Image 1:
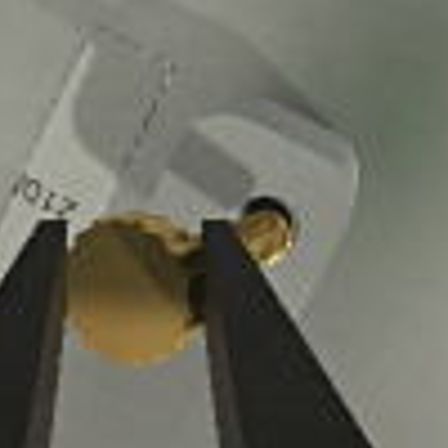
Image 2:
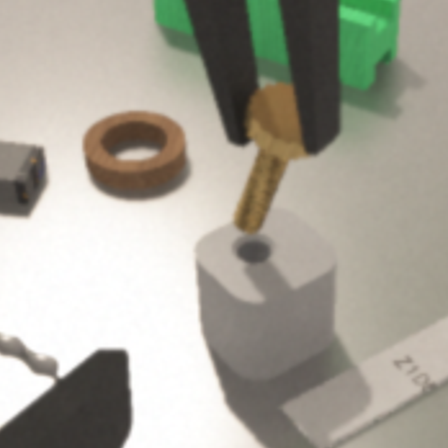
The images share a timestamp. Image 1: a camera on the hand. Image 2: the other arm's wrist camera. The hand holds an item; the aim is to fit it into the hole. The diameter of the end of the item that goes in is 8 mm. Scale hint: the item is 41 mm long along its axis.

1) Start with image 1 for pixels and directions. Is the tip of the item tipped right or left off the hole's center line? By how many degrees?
18.5° right

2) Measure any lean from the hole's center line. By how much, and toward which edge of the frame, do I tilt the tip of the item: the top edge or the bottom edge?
1.7° toward the top edge

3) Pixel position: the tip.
(268, 235)

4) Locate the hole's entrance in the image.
(263, 224)

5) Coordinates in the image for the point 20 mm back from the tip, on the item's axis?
(206, 260)

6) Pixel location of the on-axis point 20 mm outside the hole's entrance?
(246, 254)

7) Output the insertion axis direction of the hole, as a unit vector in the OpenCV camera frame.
[0.24, -0.14, 0.96]

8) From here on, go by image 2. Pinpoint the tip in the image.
(247, 222)

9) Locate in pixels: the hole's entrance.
(254, 248)

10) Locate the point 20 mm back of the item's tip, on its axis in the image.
(267, 172)

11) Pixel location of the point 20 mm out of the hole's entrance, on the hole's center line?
(252, 188)

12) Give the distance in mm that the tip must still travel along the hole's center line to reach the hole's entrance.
8 mm

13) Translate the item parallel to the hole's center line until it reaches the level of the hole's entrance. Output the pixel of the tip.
(248, 246)

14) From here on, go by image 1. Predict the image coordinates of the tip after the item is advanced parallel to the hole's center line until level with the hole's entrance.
(274, 224)

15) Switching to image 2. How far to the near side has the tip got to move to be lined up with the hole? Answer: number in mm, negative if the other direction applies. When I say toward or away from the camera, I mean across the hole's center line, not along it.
1

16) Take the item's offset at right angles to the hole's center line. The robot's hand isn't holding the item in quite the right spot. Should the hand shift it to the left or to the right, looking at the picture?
It should shift it to the right.
